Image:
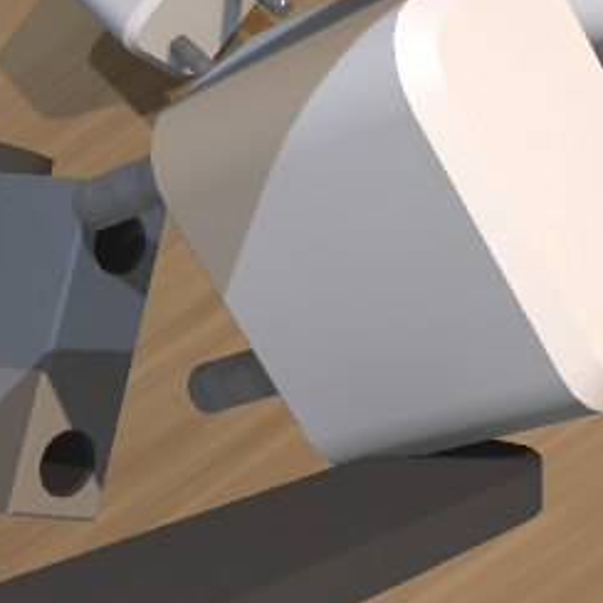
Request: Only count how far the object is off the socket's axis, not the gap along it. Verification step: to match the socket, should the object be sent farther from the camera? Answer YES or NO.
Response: NO
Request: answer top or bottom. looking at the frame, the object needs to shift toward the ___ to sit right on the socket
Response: bottom
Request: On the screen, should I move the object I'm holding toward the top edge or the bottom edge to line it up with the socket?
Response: bottom
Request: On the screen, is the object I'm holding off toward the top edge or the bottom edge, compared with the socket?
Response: top
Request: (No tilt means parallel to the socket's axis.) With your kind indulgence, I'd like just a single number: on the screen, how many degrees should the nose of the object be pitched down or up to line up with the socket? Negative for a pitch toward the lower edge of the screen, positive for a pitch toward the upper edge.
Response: +19°
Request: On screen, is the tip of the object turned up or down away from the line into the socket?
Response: down
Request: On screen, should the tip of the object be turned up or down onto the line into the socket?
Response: up
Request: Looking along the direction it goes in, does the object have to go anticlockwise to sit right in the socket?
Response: No
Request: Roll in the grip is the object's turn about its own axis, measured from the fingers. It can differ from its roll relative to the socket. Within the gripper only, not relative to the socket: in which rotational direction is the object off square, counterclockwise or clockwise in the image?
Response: Counterclockwise
